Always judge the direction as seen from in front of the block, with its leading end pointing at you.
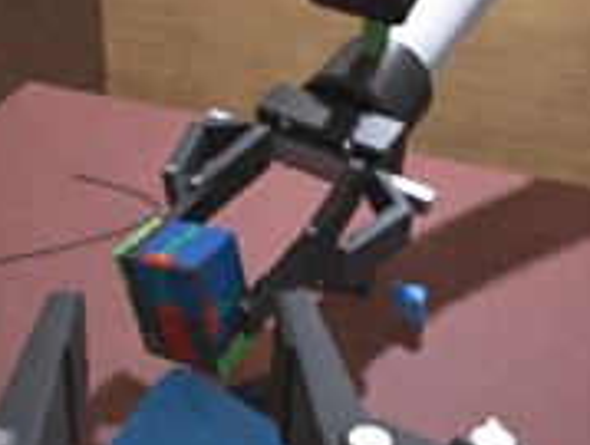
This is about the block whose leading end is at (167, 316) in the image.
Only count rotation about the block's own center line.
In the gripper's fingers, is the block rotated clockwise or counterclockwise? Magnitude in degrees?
16° counterclockwise
